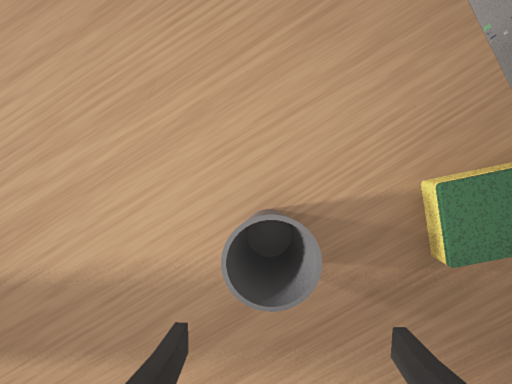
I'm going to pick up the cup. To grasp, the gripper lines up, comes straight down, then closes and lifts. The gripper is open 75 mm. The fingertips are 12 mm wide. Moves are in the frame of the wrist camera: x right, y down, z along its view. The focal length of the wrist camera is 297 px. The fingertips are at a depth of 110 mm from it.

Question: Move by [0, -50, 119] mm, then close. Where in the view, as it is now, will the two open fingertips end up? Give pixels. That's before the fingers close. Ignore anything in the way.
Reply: [222, 197] and [320, 199]

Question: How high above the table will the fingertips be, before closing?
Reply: 38 mm

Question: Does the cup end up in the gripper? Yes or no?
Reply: No

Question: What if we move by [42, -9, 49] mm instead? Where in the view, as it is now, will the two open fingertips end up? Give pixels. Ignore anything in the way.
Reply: [287, 277] and [428, 279]

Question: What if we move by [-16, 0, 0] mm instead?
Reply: [145, 337] and [347, 342]

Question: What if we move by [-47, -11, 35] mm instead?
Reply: [108, 280] and [260, 283]

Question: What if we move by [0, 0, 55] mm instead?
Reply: [210, 289] and [346, 292]
